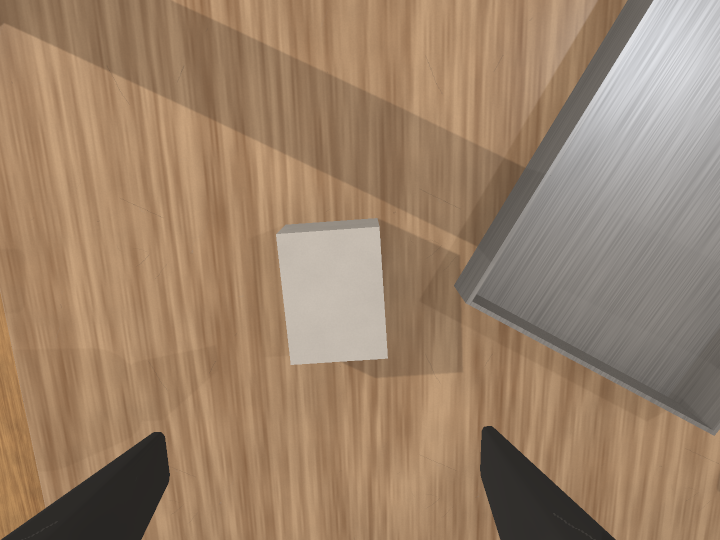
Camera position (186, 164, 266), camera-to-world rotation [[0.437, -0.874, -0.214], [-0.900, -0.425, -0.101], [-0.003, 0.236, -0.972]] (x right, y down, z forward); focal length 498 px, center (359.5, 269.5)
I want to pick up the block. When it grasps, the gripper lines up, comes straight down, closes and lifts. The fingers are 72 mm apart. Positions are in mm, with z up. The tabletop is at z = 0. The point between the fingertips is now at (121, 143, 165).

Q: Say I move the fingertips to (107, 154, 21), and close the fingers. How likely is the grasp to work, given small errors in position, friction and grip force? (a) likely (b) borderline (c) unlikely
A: b

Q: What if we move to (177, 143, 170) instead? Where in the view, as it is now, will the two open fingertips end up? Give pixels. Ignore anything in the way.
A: (258, 244) and (625, 237)
